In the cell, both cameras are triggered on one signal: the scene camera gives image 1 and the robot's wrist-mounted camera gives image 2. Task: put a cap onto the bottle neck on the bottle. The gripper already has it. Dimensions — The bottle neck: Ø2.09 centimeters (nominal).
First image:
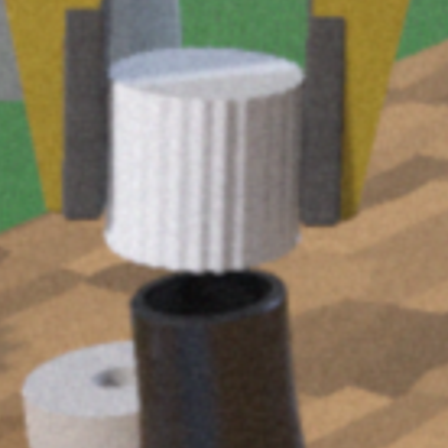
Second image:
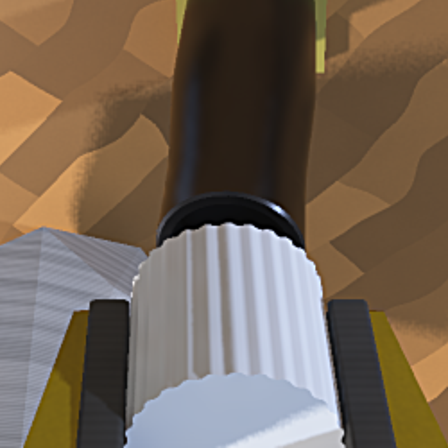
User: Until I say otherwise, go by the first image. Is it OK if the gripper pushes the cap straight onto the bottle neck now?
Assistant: Not yet. Tilt the cap's tail end 6° left, pivoting on its leading end. Then guide it straight on.
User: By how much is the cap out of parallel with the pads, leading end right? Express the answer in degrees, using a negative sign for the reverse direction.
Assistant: 0
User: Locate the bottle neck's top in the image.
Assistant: [208, 292]
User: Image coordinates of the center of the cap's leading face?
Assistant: [203, 237]
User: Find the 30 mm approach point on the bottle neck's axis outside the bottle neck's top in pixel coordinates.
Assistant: [188, 73]
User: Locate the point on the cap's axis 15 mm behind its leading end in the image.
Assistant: [205, 127]
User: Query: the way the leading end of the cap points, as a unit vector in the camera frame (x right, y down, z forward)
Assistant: [-0.05, 0.97, 0.24]
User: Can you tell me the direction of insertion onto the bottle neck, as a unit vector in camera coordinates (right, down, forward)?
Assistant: [0.06, 0.97, 0.25]
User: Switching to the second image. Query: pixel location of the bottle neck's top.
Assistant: [230, 250]
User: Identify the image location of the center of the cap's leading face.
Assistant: [226, 294]
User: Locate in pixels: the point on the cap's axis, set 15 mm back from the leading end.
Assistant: [231, 392]
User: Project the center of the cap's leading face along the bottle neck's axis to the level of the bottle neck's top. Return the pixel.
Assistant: [230, 251]
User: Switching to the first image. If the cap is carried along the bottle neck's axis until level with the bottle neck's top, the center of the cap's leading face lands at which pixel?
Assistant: [208, 293]
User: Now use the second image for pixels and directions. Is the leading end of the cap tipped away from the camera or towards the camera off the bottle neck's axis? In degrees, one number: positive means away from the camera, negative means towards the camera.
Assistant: 1
